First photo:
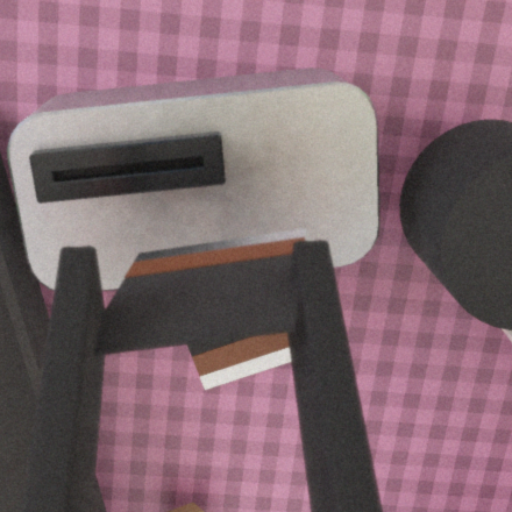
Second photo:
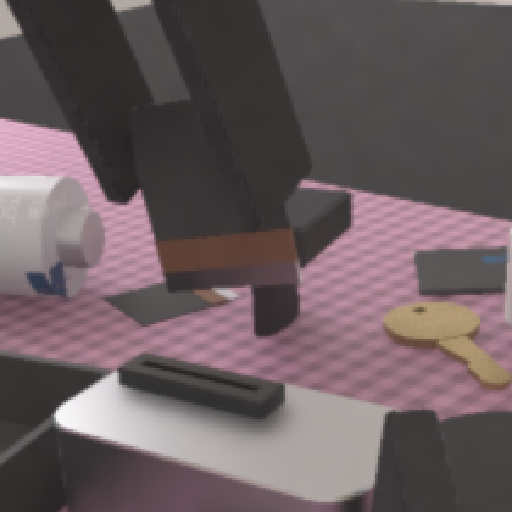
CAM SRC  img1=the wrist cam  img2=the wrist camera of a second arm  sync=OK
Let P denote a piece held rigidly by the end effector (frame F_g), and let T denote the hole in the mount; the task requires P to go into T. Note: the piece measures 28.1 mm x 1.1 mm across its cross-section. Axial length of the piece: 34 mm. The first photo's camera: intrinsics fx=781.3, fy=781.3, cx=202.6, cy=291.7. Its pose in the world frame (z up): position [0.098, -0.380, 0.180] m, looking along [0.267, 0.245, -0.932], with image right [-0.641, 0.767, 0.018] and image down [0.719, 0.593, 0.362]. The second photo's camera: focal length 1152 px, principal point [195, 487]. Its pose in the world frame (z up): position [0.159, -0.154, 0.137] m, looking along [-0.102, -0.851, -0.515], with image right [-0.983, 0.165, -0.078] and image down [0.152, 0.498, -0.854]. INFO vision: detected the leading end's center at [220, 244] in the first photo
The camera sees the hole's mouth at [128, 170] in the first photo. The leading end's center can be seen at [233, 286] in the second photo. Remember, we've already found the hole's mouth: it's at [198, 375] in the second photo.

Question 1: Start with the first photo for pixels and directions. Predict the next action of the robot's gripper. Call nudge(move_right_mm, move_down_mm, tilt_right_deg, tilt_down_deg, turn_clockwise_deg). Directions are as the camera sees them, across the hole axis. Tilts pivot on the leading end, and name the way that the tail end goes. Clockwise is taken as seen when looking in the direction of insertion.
nudge(-16.7, -6.8, 10, -3, 6)
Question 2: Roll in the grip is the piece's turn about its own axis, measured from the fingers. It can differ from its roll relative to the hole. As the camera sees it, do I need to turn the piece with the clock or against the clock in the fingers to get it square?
with
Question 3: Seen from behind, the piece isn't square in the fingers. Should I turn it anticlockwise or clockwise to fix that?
clockwise
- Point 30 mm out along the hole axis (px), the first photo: [114, 212]
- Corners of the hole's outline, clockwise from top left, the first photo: [51, 172], [203, 157], [204, 167], [53, 182]
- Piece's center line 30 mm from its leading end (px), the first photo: [189, 327]
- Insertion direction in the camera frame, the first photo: [-0.02, -0.36, 0.93]
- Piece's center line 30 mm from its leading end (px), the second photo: [192, 123]
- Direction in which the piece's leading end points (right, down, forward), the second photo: [0.25, 0.86, 0.44]
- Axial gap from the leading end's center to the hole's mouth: 25.0 mm
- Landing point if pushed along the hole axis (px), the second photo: [241, 407]
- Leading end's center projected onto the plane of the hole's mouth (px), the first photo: [215, 204]
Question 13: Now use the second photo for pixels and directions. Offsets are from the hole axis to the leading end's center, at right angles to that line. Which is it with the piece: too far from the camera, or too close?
Too close to the camera, 16.2 mm.
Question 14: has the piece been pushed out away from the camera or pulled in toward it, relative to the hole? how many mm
pulled in toward the camera, 16.2 mm
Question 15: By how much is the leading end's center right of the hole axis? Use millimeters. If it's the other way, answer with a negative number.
8.0
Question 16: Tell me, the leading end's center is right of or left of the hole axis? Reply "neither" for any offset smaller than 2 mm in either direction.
Right
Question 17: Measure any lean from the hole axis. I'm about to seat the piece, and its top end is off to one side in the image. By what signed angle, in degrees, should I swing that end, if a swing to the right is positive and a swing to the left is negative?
9.7°
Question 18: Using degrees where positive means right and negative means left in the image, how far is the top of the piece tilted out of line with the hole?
-9.7°
